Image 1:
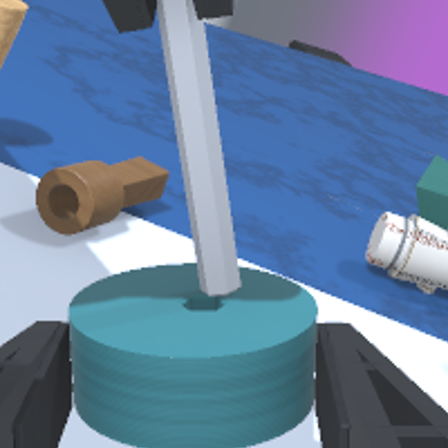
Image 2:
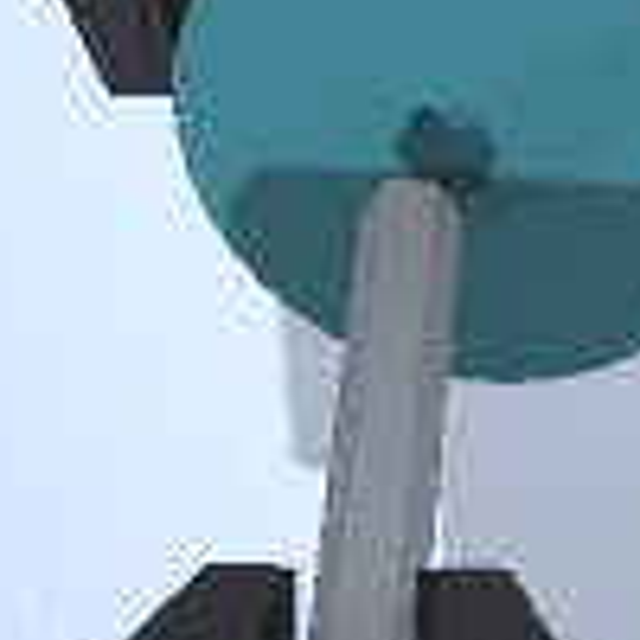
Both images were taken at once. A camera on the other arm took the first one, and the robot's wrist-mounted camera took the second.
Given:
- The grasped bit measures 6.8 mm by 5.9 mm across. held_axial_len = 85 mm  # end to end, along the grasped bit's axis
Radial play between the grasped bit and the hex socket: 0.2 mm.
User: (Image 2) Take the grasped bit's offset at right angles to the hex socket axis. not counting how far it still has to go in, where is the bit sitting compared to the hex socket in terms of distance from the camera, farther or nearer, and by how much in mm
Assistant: farther, 5.1 mm
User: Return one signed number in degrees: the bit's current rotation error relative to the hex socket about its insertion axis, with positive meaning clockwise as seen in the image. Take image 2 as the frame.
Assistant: 8
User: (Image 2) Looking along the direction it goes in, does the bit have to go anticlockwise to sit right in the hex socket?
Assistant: Yes
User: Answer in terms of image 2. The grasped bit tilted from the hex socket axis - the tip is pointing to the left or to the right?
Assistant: left
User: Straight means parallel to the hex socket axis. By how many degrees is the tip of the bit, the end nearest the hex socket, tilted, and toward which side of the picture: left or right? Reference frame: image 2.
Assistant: 8° to the left
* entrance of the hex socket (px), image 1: [203, 302]
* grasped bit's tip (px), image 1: [221, 290]
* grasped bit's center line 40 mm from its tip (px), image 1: [184, 42]
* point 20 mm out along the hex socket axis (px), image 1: [202, 182]
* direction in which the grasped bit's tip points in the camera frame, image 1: [0.13, 0.90, 0.41]
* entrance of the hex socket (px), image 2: [446, 154]
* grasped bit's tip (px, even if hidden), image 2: [411, 213]
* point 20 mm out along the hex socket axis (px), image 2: [383, 329]
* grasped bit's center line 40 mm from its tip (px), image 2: [369, 608]
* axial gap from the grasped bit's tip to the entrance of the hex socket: 0.5 mm
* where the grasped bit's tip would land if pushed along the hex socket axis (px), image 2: [413, 209]
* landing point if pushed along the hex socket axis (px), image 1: [221, 293]
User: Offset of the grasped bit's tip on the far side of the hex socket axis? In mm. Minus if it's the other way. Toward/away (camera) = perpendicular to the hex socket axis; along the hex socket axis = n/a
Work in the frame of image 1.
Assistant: 4.3
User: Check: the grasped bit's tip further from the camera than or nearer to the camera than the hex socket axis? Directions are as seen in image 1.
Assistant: further
